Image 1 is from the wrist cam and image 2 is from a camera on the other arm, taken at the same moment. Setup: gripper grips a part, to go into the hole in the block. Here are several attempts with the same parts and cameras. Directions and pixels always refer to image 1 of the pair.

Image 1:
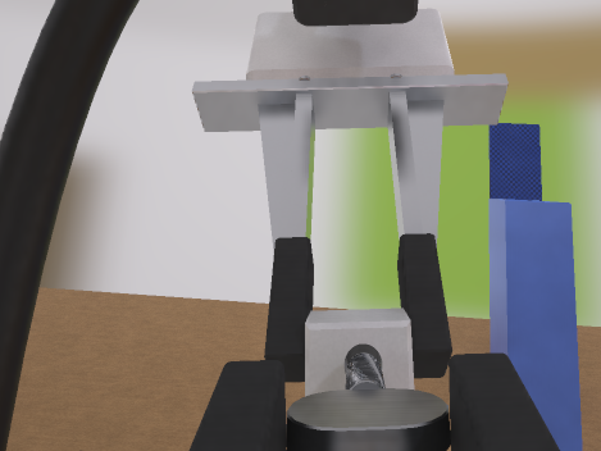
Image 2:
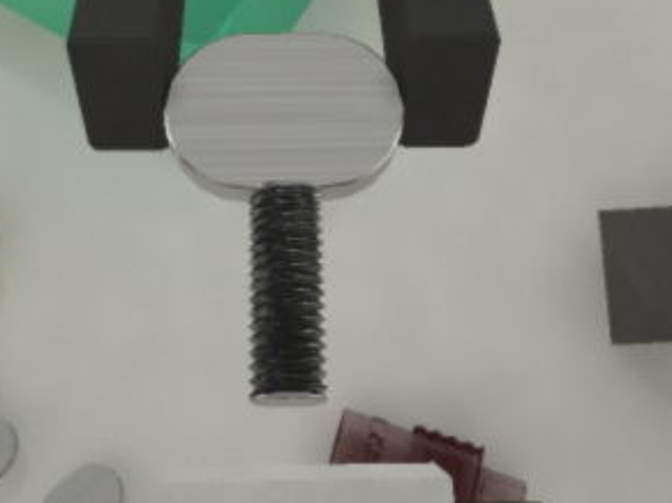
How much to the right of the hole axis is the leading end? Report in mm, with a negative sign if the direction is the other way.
0
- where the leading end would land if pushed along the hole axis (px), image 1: (363, 365)

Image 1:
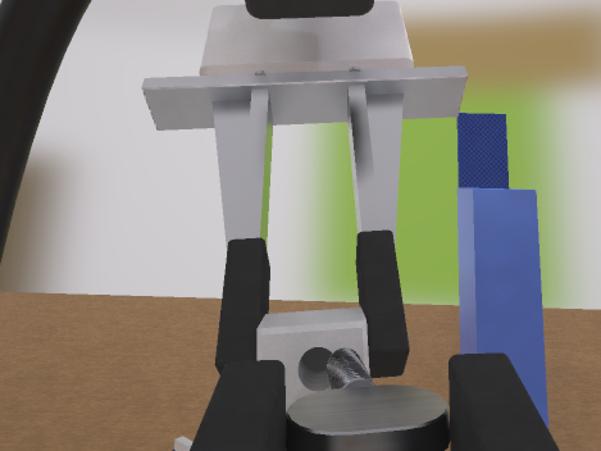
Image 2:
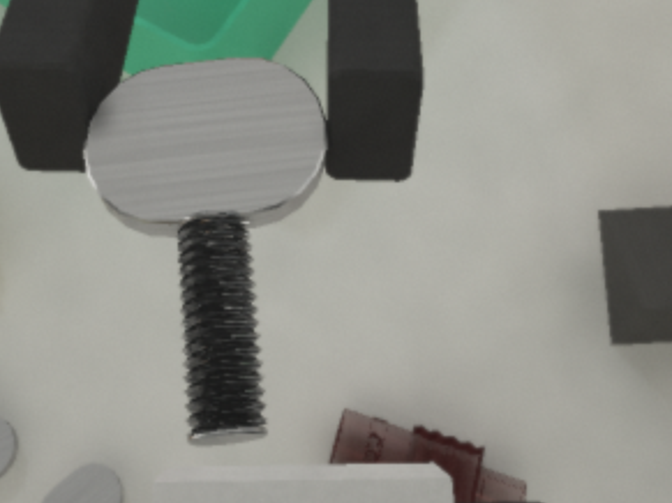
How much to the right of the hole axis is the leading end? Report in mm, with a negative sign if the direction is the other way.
6
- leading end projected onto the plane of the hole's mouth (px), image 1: (343, 363)
